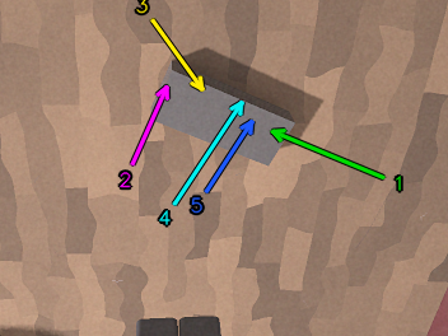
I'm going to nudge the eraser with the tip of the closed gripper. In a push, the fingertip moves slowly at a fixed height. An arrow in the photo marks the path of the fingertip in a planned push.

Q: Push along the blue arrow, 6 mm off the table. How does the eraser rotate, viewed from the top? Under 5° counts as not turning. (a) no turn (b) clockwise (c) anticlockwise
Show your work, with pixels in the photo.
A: The push goes from (206, 191) to (251, 122).
In the photo, it goes mostly up.
The center of mass is at (221, 115).
The push's line passes right of the center of mass.
Pushing up, right of the center of mass, turns it counterclockwise.
Answer: c
